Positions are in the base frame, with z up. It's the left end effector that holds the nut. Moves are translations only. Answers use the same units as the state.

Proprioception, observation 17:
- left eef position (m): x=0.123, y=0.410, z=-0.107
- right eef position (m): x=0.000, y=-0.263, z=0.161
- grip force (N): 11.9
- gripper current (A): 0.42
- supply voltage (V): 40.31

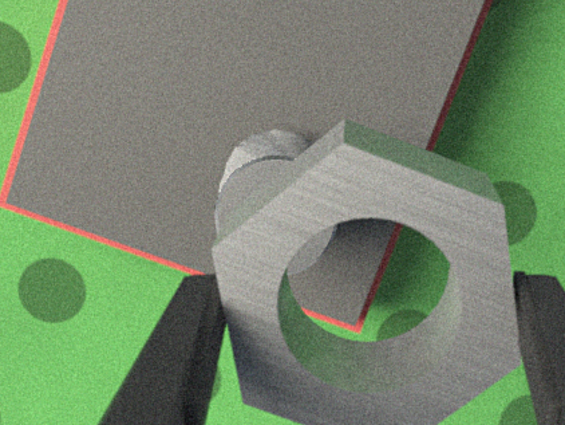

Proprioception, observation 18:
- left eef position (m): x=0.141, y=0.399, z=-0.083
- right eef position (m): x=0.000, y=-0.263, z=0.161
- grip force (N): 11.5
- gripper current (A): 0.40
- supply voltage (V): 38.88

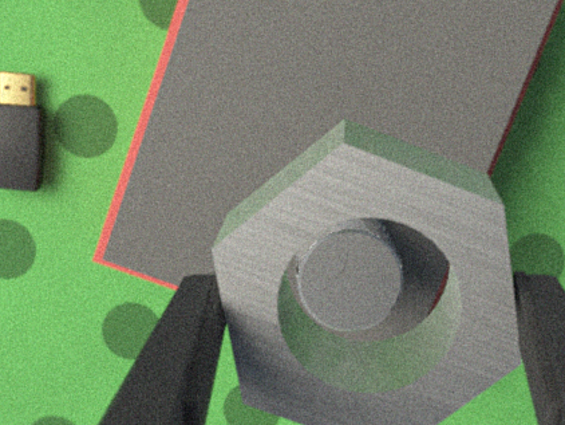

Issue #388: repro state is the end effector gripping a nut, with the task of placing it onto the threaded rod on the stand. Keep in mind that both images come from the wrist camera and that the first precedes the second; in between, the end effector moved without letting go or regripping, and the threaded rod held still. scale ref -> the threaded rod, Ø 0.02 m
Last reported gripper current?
0.40 A
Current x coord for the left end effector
0.141 m
